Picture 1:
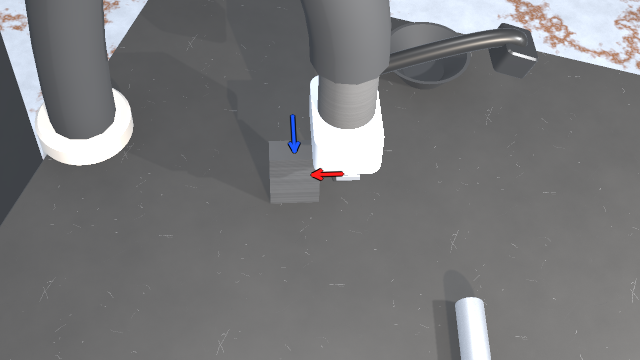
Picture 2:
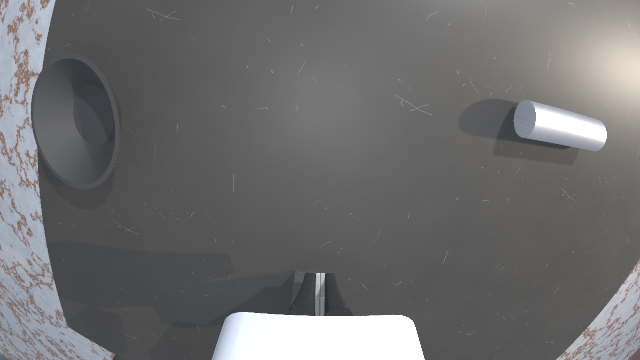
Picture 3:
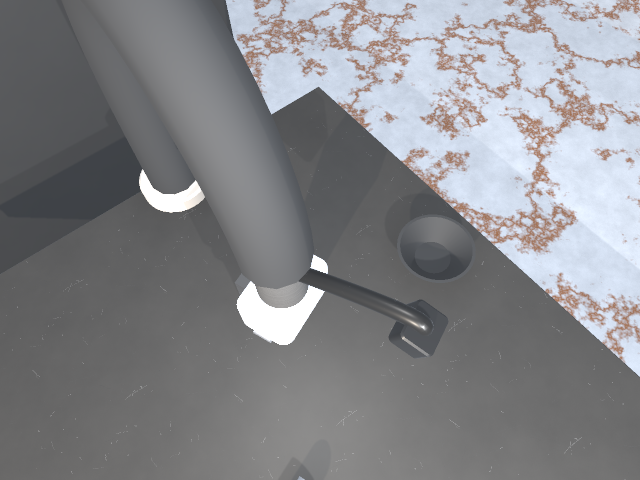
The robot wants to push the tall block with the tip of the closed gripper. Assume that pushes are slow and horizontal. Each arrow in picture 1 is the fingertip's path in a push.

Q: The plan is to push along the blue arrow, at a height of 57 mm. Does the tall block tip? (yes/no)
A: yes
